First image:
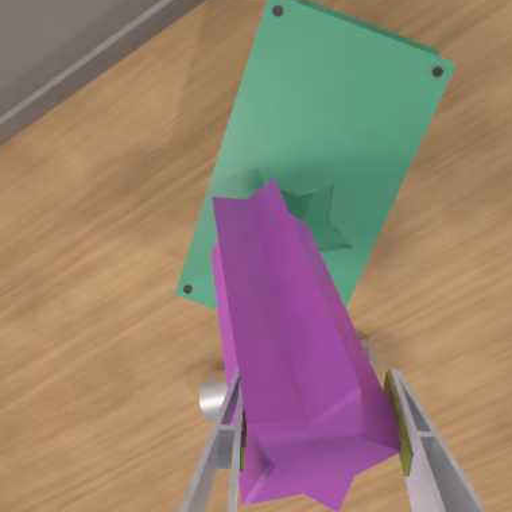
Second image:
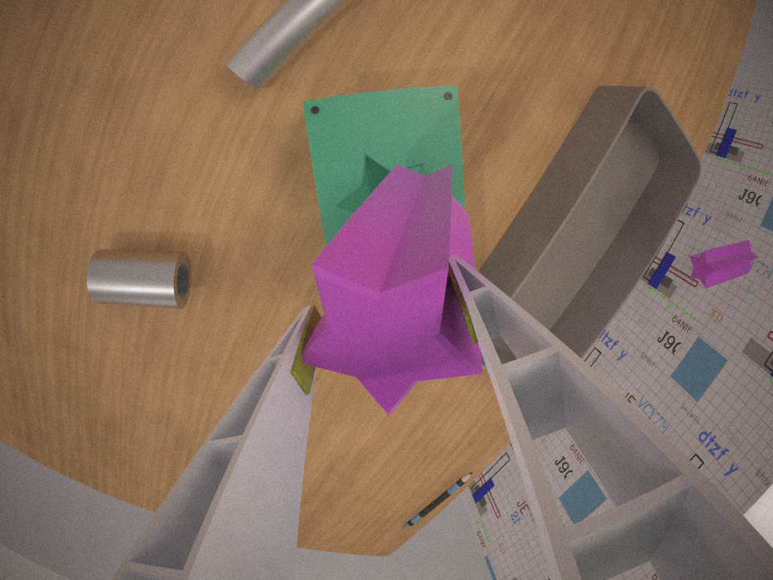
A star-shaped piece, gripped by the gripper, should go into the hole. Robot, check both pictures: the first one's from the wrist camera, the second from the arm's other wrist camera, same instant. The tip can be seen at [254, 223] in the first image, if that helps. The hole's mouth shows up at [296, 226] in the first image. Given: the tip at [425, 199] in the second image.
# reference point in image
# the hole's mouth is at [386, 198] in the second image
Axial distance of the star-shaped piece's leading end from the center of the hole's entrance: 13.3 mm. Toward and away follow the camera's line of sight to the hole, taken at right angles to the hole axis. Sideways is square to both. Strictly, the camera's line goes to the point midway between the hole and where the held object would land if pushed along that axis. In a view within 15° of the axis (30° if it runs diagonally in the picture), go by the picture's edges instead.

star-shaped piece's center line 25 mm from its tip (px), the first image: [262, 253]
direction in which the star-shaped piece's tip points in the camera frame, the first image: [-0.20, -0.42, 0.88]
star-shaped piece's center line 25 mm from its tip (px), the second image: [421, 213]
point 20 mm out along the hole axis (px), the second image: [393, 207]
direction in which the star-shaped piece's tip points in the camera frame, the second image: [0.17, -0.47, 0.86]
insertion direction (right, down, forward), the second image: [-0.17, -0.44, 0.88]
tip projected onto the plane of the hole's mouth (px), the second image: [419, 194]
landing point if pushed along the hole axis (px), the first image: [260, 212]

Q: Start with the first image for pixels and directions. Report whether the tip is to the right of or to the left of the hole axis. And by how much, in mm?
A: 17.6 mm left

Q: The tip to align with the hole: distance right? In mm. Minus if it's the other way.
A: 17.6

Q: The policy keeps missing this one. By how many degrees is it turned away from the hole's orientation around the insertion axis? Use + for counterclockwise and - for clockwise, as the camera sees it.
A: 15°

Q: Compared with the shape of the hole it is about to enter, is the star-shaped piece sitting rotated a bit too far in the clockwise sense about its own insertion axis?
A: No

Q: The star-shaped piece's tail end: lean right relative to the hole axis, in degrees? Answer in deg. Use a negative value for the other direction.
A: 20

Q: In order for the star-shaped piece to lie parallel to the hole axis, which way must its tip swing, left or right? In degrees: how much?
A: 20° right
